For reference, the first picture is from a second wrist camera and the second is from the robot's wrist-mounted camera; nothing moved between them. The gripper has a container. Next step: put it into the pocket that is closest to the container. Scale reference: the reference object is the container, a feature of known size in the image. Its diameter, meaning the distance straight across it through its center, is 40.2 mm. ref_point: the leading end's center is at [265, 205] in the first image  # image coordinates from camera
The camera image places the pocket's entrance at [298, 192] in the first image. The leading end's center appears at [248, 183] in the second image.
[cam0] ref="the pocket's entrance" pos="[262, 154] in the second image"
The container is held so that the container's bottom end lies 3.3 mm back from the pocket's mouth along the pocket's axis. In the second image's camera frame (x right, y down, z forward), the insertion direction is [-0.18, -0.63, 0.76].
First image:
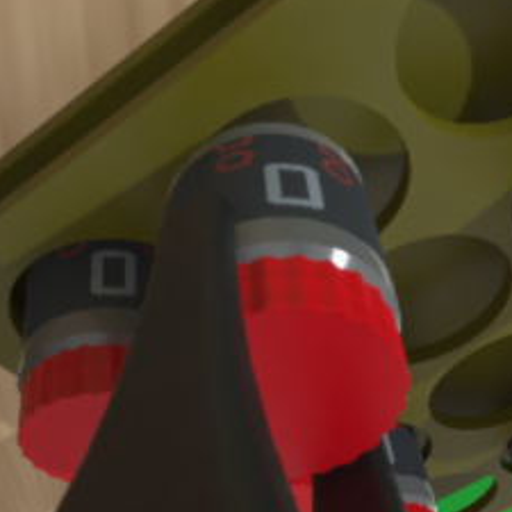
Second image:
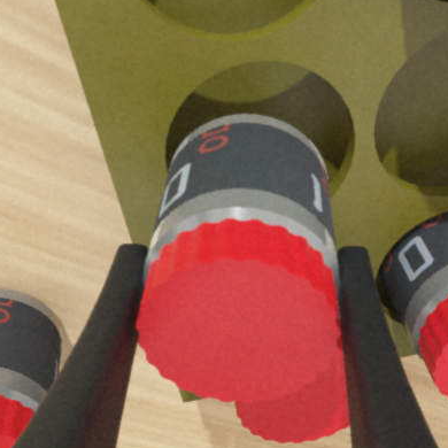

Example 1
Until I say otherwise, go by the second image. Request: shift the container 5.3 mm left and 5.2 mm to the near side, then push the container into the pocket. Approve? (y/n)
No. That move goes the wrong way. Tilt the container's tail end 10° right and 3° to the far side, pivoting on its leading end. Move the container 5.3 mm right and 5.2 mm to the near side. Then push it straight in.
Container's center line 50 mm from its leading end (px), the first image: [281, 380]
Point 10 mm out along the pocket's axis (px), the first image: [307, 224]
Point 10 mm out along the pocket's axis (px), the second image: [268, 174]
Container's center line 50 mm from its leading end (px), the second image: [239, 319]
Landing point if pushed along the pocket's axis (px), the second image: [247, 176]
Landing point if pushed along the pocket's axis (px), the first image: [263, 195]
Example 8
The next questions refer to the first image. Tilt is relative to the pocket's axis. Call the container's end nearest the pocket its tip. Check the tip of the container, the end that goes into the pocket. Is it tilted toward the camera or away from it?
Away from it
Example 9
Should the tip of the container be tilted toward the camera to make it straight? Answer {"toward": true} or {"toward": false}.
{"toward": true}
